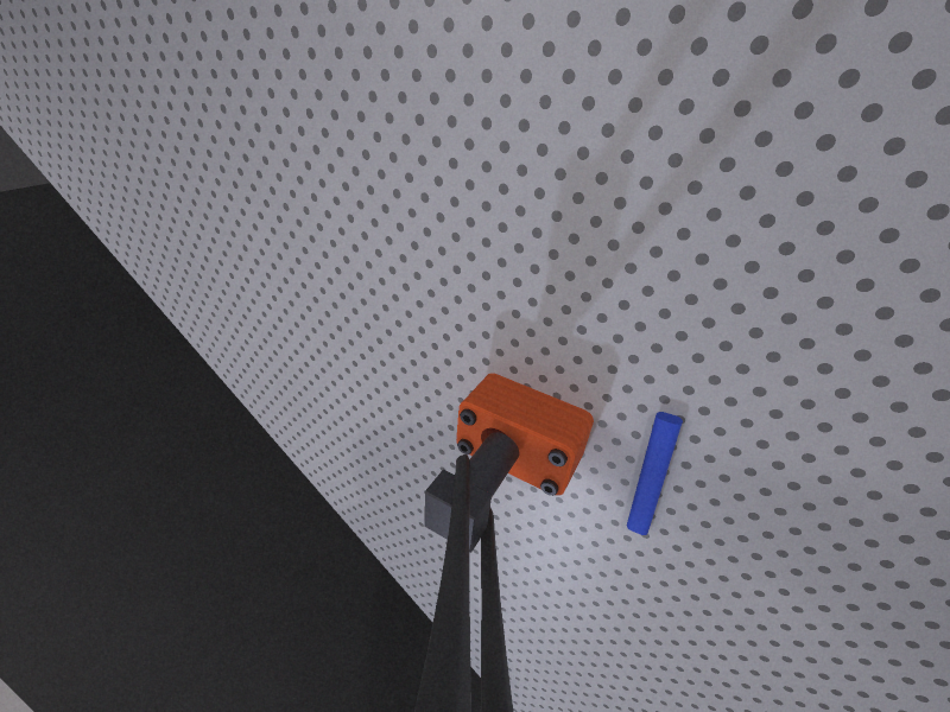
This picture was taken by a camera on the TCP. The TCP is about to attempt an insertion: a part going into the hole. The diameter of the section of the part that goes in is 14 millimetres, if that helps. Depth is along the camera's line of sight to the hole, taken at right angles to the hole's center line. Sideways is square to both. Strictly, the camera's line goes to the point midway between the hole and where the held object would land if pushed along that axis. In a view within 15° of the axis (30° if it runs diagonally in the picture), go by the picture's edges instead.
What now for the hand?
Move the part 3 mm left and 3 mm away from the camera. Then push it straight in.
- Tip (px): (502, 447)
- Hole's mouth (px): (496, 443)
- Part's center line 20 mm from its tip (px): (476, 483)
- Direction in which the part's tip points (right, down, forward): [0.49, -0.48, 0.73]
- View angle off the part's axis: 49.4°
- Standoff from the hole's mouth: 3 mm
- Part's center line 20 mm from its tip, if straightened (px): (476, 483)
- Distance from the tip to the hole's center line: 4 mm
